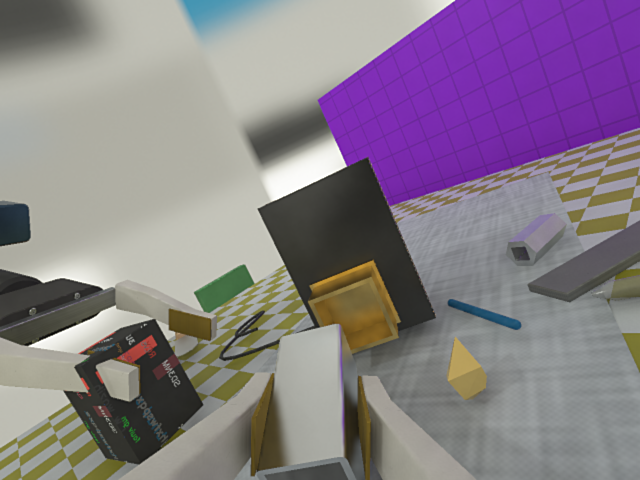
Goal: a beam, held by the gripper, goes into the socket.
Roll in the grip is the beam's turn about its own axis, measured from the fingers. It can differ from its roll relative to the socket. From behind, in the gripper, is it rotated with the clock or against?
against

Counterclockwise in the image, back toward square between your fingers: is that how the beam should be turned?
No

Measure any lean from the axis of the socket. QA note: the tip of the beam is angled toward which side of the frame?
Left

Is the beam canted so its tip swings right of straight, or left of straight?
Left

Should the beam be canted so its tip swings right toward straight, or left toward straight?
Right

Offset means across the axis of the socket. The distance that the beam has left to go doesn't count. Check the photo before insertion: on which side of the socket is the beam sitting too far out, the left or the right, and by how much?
The left, 13.5 mm

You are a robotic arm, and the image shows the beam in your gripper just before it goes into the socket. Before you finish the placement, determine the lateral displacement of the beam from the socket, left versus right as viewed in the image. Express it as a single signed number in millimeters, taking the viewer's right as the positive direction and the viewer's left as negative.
-13.5 mm

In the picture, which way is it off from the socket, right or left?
left

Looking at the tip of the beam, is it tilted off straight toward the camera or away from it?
Toward

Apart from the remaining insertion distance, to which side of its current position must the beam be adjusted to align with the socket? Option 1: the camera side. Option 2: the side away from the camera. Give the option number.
1

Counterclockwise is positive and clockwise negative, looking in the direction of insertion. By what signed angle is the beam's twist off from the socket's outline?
-8.2°
